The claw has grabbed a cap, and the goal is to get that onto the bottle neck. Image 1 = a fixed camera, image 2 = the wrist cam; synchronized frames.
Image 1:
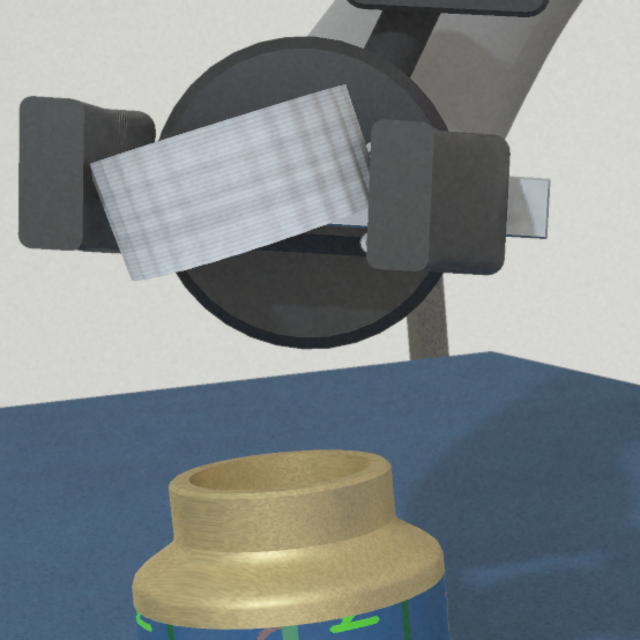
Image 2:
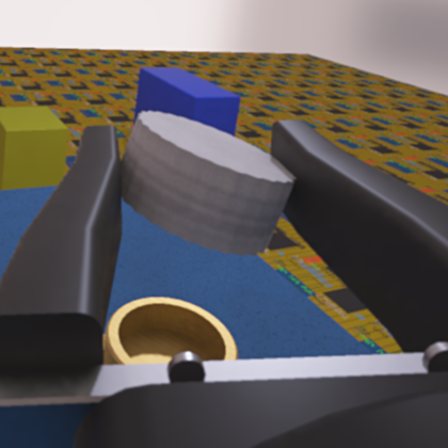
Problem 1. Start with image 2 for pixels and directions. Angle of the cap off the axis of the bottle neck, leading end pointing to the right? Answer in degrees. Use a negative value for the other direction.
-12.5
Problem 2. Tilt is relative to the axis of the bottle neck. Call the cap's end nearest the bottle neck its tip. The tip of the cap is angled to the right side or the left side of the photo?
It is angled to the left side.
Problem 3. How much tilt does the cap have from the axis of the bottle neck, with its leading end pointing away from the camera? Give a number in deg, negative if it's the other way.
-6.9
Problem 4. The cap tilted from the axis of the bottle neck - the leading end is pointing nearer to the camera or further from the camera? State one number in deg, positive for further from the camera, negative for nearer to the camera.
-6.9
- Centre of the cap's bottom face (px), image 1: (259, 238)
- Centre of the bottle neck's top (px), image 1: (280, 470)
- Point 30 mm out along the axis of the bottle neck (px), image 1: (263, 294)
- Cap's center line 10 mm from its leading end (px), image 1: (238, 180)
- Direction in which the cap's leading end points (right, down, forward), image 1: [0.29, 0.92, 0.25]
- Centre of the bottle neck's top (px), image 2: (171, 337)
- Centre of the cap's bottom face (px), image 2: (189, 209)
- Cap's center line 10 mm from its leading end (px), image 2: (202, 175)
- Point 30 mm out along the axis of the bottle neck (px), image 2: (185, 241)
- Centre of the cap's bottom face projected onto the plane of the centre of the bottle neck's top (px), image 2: (170, 337)
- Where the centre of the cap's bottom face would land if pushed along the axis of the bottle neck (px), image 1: (282, 470)
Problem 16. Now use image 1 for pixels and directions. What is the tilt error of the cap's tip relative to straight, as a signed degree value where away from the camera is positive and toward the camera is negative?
+1.6°
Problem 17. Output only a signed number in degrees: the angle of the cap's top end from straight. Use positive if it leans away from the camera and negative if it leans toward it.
-1.6
